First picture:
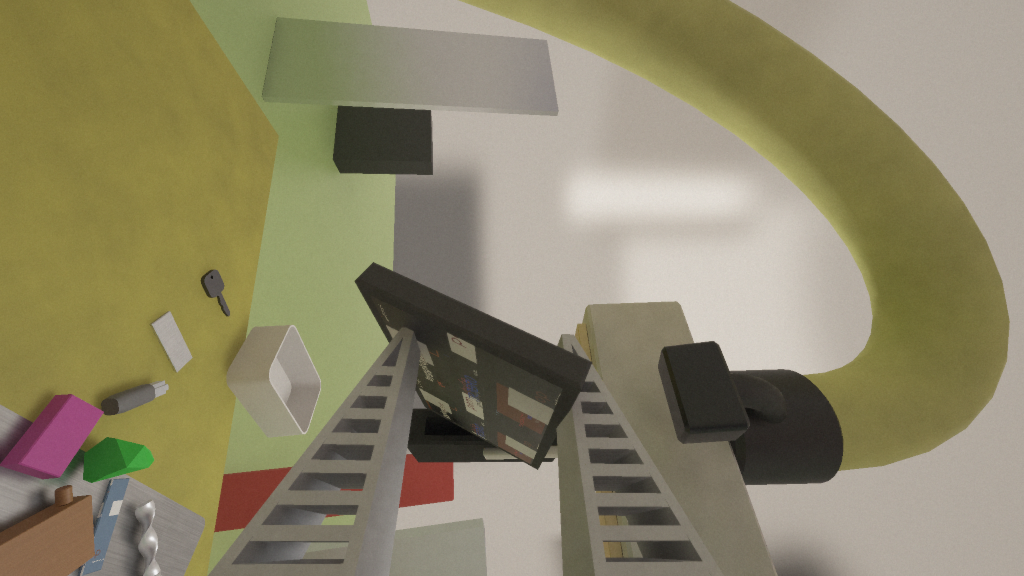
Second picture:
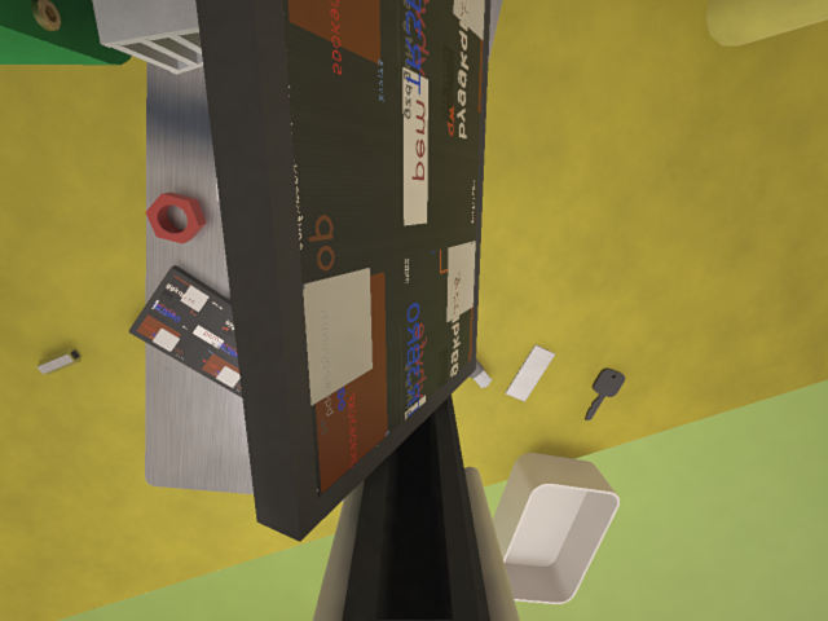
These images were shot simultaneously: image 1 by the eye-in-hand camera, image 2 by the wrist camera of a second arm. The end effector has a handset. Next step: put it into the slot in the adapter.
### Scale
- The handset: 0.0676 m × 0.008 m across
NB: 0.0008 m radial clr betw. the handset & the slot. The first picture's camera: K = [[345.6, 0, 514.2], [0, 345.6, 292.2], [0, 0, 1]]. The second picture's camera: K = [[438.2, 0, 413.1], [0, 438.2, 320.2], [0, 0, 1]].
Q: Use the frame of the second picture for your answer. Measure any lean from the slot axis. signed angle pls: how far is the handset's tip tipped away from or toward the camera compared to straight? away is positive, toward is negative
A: -2.8°
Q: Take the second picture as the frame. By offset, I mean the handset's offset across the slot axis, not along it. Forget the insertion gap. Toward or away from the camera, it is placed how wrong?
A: Too far away from the camera
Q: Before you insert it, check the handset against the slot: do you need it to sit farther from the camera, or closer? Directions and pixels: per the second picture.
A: Closer
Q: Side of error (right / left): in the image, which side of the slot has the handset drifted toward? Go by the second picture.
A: Left
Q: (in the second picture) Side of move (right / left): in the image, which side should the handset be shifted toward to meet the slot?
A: Right
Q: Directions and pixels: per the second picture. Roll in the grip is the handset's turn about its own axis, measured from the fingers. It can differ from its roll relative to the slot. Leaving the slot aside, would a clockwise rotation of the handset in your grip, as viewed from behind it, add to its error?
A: Yes
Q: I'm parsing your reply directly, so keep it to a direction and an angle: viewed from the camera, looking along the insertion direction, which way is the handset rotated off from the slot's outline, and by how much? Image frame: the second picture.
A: clockwise 27.8°
